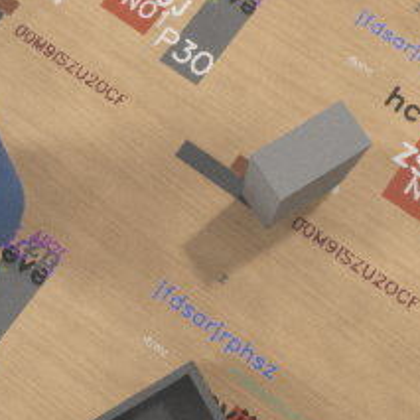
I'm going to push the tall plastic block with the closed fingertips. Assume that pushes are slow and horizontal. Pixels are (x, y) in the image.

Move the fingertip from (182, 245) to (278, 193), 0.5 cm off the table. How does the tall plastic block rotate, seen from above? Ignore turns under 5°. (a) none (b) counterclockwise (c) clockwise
a

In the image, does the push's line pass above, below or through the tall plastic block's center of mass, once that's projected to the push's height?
Through it

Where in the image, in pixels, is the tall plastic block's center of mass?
(300, 171)

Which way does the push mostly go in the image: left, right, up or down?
right
